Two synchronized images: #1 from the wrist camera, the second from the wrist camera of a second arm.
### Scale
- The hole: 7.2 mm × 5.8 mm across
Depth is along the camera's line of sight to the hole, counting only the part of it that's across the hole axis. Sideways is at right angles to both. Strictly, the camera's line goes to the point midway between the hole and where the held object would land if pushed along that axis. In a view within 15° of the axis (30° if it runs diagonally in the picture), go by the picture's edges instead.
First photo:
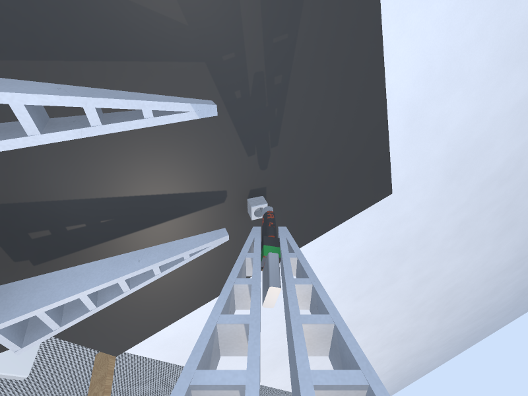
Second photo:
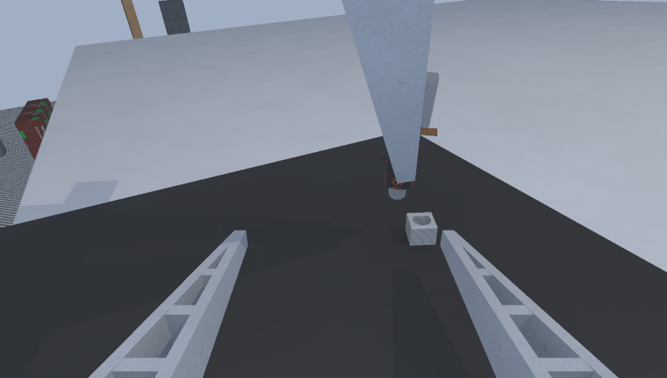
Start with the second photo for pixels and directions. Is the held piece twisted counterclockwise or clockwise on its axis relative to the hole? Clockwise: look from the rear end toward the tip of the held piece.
clockwise

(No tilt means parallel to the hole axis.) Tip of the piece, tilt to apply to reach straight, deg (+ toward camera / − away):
19°

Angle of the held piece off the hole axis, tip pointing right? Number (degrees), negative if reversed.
-4
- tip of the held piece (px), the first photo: [268, 210]
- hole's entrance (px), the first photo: [259, 212]
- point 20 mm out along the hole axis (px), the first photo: [272, 235]
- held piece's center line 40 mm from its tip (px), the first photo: [270, 275]
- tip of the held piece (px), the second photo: [396, 193]
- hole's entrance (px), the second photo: [421, 219]
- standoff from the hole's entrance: 12 mm
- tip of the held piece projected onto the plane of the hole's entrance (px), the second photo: [395, 219]
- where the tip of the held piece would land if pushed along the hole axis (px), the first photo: [261, 198]
